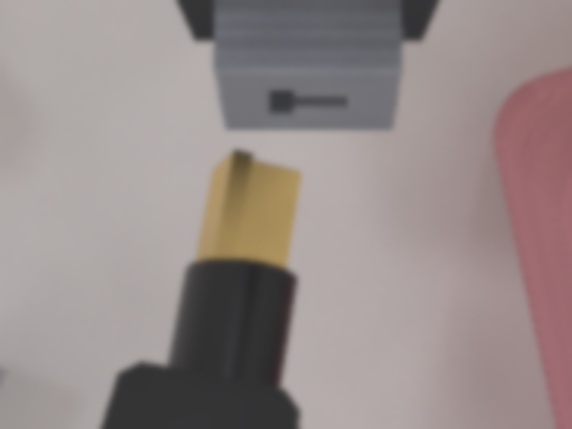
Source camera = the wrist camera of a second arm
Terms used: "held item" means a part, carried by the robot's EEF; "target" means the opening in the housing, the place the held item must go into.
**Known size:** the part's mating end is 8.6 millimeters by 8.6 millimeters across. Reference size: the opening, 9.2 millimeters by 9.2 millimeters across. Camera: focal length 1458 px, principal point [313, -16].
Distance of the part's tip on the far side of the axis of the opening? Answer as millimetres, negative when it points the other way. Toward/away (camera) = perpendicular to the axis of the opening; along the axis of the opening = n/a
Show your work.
Leading end at [259, 166], opening at [308, 103]
Gap along the axis ≈ 9.5 mm
Pushed straight in, it lands at [261, 85]
Its miss has a component of 18.4 px to the near side
Scale that way ≈ 2.93 px/mm
Offset = 18.4 / 2.93 = 6.3 mm
Answer: -6.3
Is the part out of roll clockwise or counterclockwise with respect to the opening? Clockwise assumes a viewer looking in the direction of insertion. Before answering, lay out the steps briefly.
Across its leading end, its midline runs from [224, 157] to [294, 174]
Matched to the opening, that would run from [223, 160] to [296, 171]
So it's rolled about 19° clockwise
Answer: clockwise
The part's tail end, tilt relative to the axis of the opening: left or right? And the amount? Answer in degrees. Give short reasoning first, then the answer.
Leading end at [259, 166]
20 mm back along its center line: [228, 348]
If it were straight, that would be at [257, 350]
The difference has a component of 28.8 px left
At about 9.55 px/mm, that's 28.8 / 9.55 = 3.0 mm
Its tail end leans asin(3.0 / 20) = 9° that way, so its leading end points right
Answer: 9° left
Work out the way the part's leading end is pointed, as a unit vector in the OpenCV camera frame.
[0.15, -0.90, 0.40]
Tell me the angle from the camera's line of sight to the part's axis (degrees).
74
